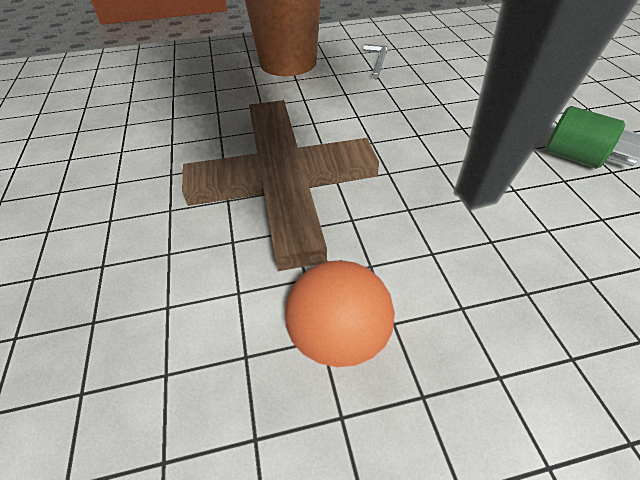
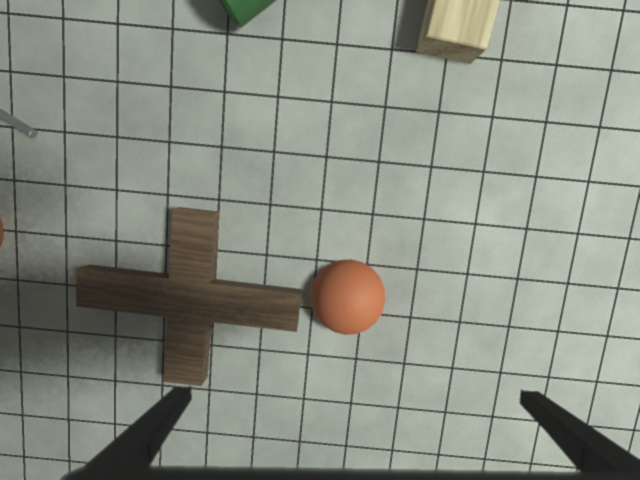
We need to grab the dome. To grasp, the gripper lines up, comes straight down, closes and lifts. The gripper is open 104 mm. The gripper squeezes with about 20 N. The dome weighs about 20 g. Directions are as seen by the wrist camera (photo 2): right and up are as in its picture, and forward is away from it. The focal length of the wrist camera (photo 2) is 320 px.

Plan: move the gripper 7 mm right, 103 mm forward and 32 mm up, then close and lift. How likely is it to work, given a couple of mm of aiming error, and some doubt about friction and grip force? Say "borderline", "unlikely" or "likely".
unlikely

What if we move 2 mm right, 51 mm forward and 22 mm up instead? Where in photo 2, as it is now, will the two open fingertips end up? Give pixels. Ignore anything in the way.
(239, 296) and (456, 297)

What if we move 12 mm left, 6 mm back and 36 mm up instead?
(144, 282) and (492, 284)

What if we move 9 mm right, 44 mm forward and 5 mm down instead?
(249, 357) and (478, 360)

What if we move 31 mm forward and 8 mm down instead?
(221, 377) and (472, 380)

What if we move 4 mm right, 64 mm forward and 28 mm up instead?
(248, 280) and (449, 281)

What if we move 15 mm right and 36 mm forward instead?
(259, 352) and (502, 355)
